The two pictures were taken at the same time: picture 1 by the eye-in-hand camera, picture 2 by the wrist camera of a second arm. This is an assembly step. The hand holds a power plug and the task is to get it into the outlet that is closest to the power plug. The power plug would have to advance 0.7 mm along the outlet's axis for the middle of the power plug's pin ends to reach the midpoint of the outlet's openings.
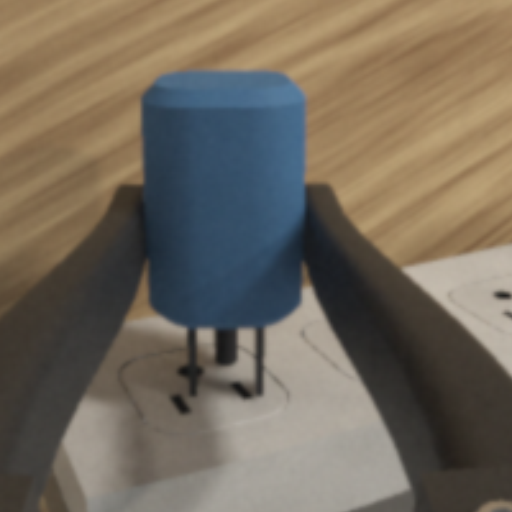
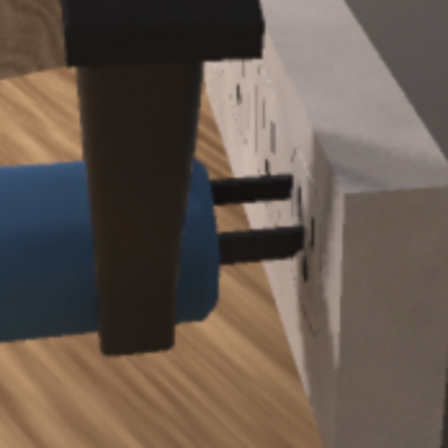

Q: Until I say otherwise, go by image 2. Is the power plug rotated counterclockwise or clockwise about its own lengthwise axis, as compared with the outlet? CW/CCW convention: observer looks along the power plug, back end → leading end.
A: clockwise

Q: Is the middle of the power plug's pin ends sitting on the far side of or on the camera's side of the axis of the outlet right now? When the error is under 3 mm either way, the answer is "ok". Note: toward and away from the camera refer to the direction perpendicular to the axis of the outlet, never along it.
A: far side

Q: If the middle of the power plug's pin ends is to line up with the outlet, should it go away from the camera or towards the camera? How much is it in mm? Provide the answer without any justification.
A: towards, 4.7 mm
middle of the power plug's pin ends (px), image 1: (226, 376)
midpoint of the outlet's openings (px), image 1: (201, 384)
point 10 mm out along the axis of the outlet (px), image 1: (200, 340)
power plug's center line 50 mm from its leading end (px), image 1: (223, 130)
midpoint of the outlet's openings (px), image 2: (305, 241)
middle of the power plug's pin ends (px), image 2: (296, 228)
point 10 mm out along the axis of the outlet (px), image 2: (252, 246)
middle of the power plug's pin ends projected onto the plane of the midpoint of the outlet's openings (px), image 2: (299, 228)
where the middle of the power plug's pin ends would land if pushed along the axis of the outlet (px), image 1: (226, 379)
